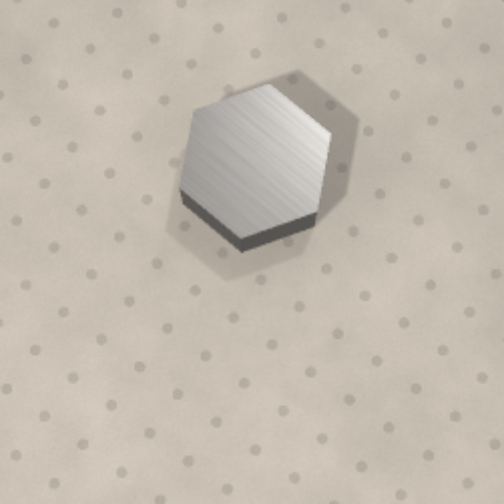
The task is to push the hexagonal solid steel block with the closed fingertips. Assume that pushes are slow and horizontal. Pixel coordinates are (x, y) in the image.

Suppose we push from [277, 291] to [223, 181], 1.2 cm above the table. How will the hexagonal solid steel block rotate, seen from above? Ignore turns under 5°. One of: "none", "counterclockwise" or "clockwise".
clockwise

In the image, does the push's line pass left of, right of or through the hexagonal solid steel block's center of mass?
Left of it

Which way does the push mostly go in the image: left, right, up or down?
up
